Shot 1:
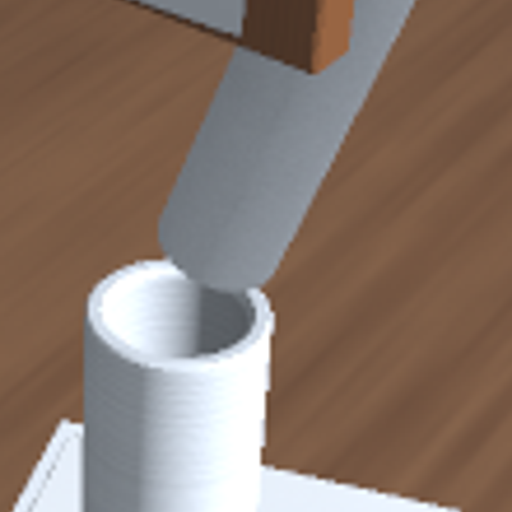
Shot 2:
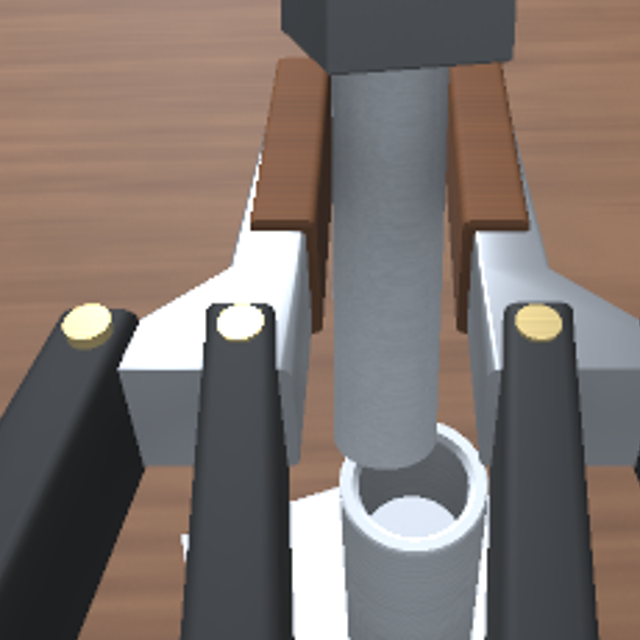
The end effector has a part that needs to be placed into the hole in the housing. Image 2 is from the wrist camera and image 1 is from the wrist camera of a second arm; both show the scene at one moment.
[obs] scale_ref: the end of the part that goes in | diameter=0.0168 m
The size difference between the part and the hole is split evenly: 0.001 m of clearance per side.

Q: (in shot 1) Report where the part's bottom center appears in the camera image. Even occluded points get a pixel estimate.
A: (213,252)

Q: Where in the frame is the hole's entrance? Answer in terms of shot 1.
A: (178,310)

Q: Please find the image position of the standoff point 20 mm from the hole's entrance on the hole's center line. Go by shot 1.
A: (184,185)

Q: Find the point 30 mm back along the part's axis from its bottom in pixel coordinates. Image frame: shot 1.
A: (290,93)

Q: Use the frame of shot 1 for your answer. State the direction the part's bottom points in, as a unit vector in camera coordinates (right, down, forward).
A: [-0.25, 0.67, 0.69]

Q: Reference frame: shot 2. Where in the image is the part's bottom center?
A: (385,444)

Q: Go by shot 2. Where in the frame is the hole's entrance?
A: (414,481)

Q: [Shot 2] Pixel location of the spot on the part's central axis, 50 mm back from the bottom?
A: (389,159)

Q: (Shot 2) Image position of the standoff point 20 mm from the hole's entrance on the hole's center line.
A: (416,410)

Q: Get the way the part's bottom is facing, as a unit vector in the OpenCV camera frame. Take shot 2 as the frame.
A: [-0.01, 0.94, 0.33]

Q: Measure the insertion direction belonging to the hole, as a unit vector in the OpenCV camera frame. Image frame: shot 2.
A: [0.00, 0.78, 0.62]

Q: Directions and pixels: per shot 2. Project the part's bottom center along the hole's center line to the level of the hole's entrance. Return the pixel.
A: (385,470)

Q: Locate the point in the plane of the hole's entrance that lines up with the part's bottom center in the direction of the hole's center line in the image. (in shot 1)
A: (211,299)

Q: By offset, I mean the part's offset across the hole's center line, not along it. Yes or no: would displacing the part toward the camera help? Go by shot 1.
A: Yes

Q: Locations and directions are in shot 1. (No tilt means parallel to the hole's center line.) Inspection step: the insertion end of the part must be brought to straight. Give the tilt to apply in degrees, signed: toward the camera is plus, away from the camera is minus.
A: 11°

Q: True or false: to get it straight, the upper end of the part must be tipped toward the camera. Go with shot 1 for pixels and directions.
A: False

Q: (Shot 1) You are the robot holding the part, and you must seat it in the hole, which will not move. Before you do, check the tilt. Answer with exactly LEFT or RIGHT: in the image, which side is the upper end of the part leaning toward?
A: RIGHT

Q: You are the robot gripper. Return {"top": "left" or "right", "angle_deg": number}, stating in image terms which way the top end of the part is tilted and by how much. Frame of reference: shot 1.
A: {"top": "right", "angle_deg": 16}

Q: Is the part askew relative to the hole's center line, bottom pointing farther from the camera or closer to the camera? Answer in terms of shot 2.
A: Closer

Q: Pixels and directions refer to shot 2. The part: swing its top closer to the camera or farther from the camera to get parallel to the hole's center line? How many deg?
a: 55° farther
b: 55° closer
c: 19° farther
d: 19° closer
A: d
